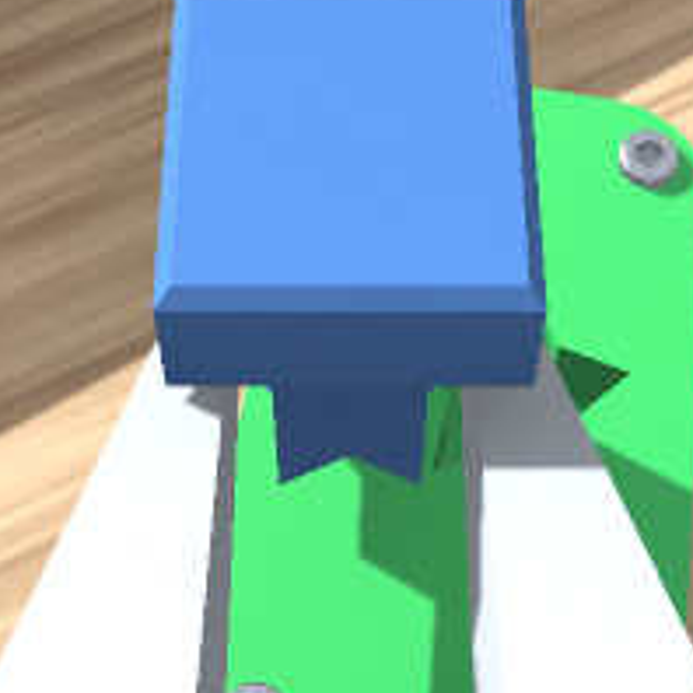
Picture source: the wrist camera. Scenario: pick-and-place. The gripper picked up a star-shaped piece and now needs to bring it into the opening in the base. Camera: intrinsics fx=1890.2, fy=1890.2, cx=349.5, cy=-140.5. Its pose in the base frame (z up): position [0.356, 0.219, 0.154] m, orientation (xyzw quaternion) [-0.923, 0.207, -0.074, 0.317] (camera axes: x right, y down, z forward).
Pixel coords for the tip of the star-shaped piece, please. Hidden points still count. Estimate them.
[349, 396]
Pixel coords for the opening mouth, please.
[514, 388]
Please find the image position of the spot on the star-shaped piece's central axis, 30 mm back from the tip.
[349, 191]
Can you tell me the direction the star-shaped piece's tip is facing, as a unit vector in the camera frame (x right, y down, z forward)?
[0.00, 0.64, 0.77]
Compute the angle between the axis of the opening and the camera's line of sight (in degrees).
23°
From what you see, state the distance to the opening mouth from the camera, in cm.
15.0 cm
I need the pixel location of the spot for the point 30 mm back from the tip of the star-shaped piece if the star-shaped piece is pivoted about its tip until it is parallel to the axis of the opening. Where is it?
[352, 205]
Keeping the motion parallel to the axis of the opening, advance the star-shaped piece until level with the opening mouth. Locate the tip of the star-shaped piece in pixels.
[349, 417]
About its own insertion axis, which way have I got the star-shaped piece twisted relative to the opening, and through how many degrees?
Counterclockwise, through 10 degrees.
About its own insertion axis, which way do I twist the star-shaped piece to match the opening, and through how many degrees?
Clockwise, through 10 degrees.
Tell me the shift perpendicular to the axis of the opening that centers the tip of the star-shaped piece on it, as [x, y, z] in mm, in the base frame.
[12.4, -3.3, 0.0]
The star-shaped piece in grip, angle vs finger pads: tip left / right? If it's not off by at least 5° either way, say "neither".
neither
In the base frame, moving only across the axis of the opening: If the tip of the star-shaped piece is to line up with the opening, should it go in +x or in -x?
+x
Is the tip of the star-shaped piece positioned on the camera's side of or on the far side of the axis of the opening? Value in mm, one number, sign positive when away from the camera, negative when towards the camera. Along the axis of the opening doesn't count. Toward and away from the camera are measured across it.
-3.8
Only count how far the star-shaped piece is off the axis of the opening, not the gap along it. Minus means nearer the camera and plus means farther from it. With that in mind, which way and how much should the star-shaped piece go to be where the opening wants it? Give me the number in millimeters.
+3.8 mm
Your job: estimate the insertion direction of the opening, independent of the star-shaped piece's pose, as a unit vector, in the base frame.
[0.00, 0.00, -1.00]
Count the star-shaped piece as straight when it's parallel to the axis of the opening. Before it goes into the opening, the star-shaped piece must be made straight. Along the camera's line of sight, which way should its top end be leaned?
Toward the camera
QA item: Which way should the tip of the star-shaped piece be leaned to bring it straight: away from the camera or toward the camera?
The tip should be leaned 2° away from the camera.
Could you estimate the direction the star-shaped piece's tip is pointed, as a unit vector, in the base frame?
[-0.01, -0.03, -1.00]
